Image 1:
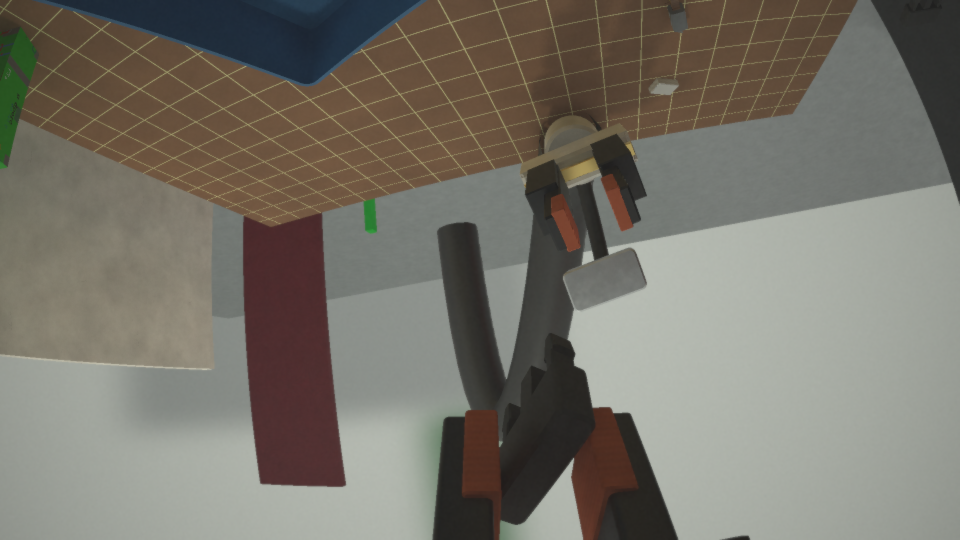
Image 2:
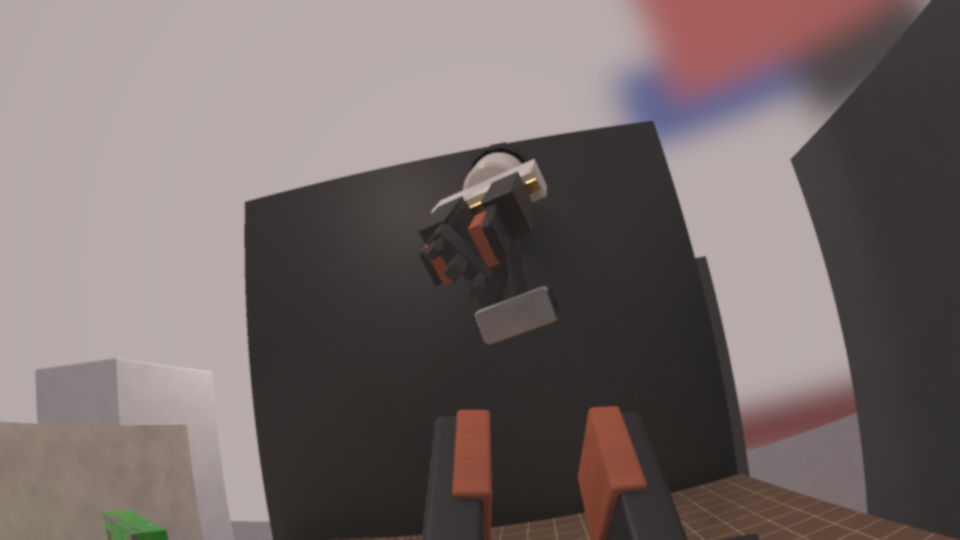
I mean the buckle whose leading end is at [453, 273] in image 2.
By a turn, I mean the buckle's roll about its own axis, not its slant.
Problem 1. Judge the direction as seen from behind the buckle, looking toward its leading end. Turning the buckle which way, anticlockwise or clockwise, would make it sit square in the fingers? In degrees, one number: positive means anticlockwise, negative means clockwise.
24
